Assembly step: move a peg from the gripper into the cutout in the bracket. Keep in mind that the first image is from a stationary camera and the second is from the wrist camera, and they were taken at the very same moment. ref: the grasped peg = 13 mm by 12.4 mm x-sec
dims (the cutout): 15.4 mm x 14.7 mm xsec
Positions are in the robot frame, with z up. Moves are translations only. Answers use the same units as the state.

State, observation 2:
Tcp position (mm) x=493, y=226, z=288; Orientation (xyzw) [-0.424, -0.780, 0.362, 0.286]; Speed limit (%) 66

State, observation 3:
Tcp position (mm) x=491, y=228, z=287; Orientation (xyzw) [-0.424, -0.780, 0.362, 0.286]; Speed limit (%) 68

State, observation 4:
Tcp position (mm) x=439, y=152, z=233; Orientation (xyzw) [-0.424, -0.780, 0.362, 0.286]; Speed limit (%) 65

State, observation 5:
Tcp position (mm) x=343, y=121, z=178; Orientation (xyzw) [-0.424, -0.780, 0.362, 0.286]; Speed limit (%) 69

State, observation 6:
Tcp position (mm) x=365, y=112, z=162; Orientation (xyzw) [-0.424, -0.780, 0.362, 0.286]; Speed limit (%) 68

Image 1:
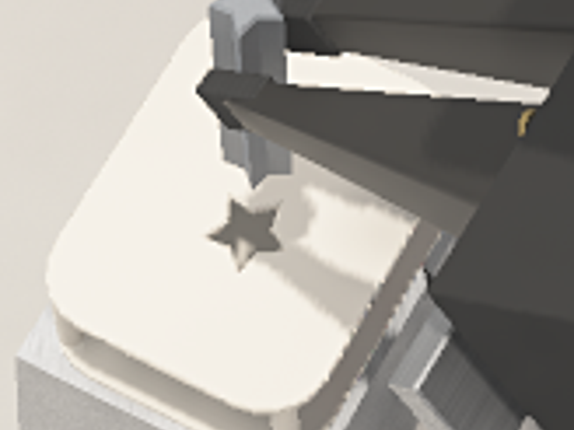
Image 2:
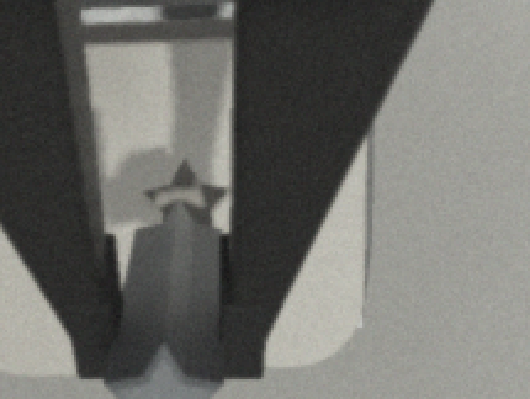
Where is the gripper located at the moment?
x=365, y=112, z=162

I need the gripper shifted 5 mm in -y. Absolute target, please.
x=365, y=107, z=162

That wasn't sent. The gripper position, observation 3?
x=491, y=228, z=287
